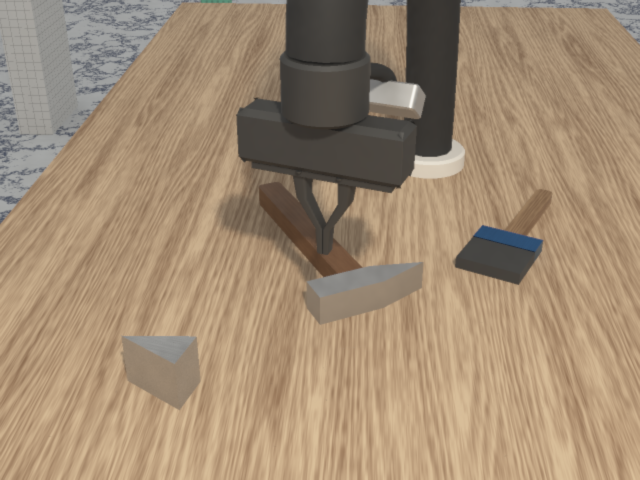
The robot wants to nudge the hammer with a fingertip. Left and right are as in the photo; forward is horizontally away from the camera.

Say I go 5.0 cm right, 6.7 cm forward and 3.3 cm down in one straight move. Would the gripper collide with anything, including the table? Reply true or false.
false
